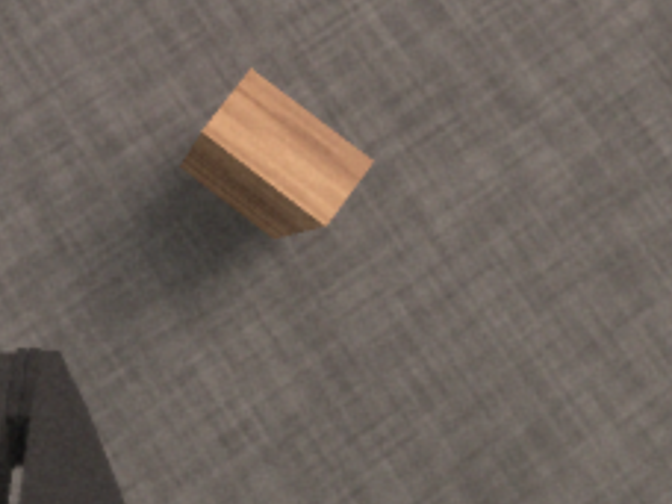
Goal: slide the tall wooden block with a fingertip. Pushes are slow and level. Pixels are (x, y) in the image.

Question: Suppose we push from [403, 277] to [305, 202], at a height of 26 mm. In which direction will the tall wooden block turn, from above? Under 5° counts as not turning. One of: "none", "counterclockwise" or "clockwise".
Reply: none
